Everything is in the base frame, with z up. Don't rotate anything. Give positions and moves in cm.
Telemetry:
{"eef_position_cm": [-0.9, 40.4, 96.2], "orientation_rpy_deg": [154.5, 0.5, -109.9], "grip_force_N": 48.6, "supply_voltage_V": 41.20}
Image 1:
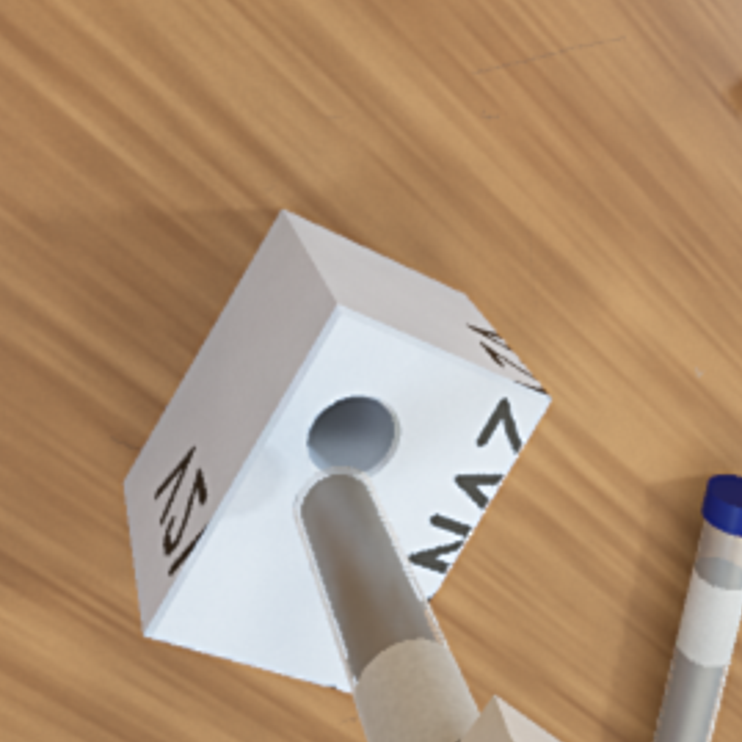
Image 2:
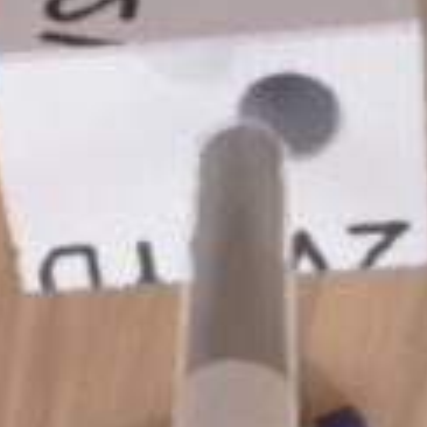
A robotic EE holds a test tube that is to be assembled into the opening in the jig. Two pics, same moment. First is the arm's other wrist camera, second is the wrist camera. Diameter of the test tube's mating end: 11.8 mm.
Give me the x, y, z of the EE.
[-0.9, 40.4, 96.2]
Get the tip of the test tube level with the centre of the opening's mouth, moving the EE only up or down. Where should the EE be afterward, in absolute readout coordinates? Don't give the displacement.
[-0.9, 40.4, 95.4]
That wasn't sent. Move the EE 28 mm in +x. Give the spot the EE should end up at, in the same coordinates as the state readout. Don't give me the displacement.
[1.9, 40.4, 96.2]
